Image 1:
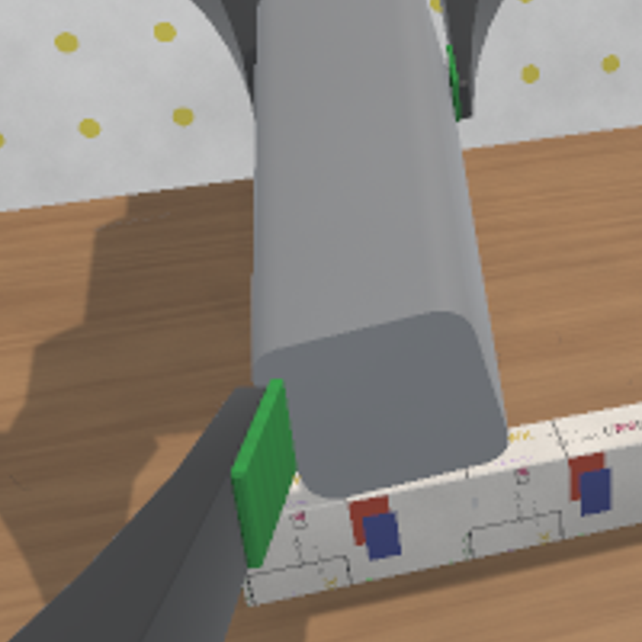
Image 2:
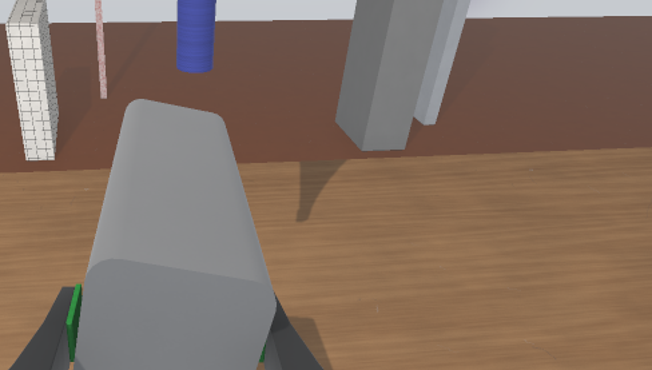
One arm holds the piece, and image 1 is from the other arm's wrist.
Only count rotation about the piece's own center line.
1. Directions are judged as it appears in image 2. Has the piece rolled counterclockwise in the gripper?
No
